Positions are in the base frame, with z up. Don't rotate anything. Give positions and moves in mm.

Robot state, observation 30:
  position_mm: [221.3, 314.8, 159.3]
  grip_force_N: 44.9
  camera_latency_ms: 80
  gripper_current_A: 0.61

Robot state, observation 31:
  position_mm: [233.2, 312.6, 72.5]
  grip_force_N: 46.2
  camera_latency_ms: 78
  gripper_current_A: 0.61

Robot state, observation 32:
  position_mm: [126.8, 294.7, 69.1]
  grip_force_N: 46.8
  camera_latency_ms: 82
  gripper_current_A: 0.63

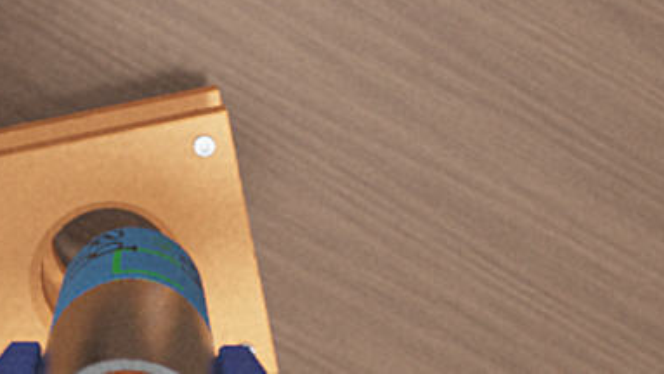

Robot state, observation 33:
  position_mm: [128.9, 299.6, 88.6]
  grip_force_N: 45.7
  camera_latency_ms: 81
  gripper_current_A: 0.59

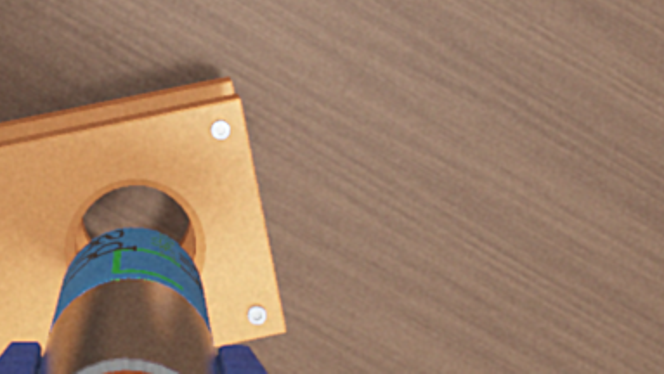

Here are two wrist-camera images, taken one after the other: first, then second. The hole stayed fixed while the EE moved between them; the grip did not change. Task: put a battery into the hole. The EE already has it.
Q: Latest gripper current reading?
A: 0.59 A

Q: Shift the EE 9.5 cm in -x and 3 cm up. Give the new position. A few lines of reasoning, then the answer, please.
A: Now at [128.9, 299.6, 88.6]
Move by [-95.0, 0.0, 30.0]
x: 128.9 - 95.0 = 33.9
y: 299.6 + 0.0 = 299.6
z: 88.6 + 30.0 = 118.6
Answer: [33.9, 299.6, 118.6]
